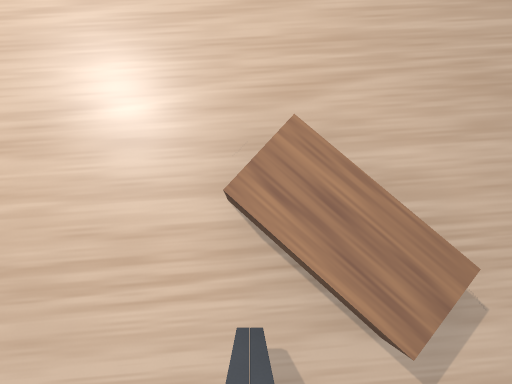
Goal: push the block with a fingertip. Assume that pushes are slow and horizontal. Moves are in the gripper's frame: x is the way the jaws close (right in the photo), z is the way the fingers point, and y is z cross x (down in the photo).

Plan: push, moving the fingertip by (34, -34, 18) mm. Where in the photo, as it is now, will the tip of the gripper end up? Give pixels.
(330, 243)

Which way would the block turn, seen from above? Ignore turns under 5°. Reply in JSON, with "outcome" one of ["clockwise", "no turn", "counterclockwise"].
{"outcome": "no turn"}

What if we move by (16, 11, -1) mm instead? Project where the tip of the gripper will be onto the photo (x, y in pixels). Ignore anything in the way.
(289, 363)

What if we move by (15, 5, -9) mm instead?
(290, 369)
